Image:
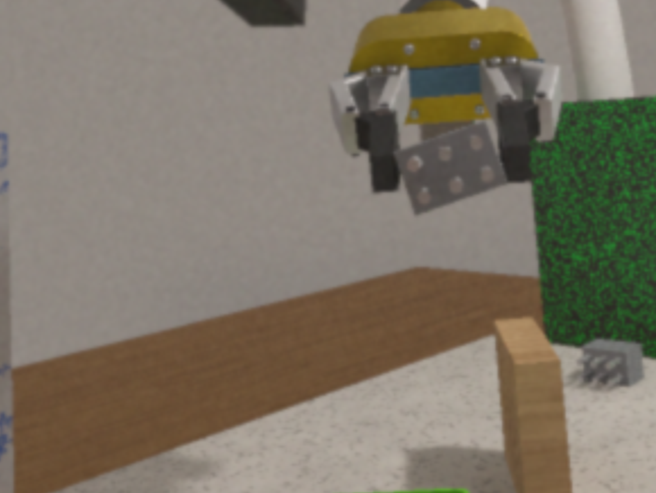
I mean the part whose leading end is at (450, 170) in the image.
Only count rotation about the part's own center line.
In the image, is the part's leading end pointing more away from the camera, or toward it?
Toward
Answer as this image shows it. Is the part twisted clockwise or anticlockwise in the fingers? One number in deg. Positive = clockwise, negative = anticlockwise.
-15
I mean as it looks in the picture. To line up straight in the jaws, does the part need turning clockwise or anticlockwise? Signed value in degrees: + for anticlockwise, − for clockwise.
-15
